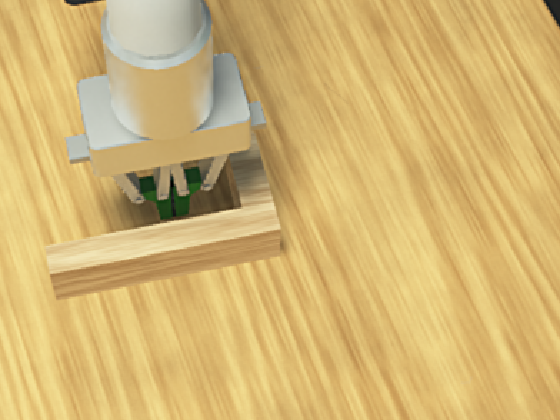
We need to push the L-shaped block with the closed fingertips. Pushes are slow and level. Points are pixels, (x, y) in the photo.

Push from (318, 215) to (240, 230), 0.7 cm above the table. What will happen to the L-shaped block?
It slides along with almost no turn.
